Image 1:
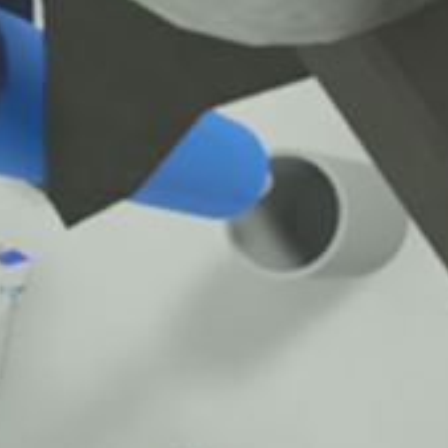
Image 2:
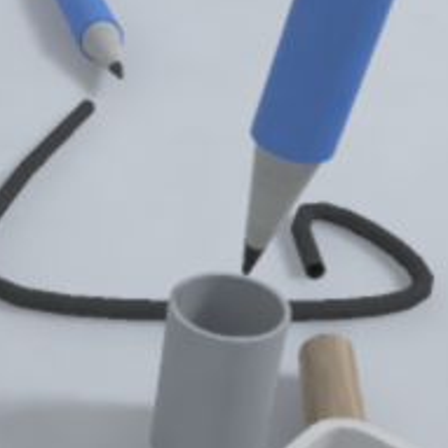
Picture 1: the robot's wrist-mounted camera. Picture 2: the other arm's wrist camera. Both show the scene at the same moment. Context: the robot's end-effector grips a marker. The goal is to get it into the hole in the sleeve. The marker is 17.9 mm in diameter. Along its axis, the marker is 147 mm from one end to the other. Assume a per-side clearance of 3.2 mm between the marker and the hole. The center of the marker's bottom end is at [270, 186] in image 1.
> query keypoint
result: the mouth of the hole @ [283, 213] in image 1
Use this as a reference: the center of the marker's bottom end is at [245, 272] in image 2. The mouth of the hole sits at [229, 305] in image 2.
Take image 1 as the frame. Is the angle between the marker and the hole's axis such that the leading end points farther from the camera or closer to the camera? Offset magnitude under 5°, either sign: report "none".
Farther

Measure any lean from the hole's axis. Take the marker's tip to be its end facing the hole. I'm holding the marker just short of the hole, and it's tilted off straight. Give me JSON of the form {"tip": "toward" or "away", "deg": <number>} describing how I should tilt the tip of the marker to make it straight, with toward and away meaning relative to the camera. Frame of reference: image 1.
{"tip": "toward", "deg": 7}

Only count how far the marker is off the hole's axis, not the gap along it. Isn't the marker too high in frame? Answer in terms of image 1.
Yes

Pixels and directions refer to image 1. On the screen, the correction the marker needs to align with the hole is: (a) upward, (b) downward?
(b) downward

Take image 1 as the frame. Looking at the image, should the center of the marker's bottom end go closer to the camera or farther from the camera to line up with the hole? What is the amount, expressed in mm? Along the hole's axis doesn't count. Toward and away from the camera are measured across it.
Closer, 1.0 mm

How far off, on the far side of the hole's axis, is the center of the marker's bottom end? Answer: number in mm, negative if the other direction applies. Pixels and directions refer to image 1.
1.0

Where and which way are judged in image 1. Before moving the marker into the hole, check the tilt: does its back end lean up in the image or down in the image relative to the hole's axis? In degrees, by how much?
Up, 3°

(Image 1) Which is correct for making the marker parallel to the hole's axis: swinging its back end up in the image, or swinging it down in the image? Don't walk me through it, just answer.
Down
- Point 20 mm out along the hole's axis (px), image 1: [243, 210]
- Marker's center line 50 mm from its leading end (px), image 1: [189, 159]
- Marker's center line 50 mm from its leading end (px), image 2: [316, 73]
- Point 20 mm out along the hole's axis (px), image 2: [243, 229]
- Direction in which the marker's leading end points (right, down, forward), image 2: [-0.17, 0.76, 0.63]
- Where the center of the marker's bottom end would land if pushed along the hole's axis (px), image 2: [241, 295]
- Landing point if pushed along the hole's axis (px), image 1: [281, 188]

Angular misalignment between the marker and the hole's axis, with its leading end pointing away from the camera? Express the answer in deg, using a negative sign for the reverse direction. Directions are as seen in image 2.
2

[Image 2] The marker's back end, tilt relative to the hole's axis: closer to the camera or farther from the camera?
Closer
